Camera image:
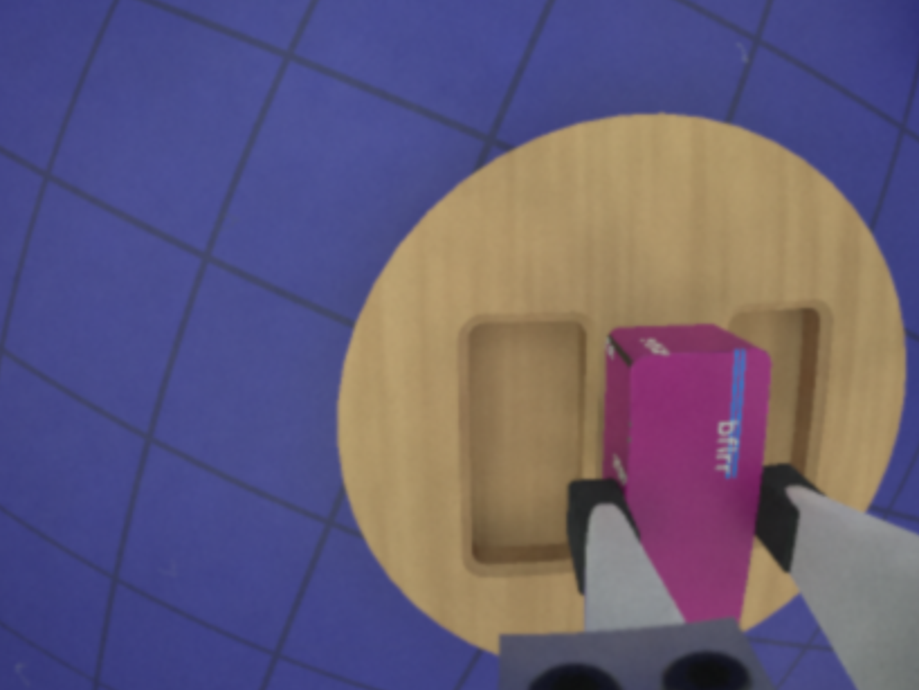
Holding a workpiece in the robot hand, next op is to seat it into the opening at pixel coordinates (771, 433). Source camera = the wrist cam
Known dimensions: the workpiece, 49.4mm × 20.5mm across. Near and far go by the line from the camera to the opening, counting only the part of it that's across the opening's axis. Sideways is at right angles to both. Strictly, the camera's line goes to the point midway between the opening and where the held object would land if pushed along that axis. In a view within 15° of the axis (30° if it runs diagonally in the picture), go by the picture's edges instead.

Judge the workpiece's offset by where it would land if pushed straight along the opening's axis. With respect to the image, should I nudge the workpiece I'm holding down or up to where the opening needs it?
up
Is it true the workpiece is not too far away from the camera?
Yes
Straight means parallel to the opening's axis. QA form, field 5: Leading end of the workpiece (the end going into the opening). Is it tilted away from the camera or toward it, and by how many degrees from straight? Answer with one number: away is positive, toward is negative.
4°
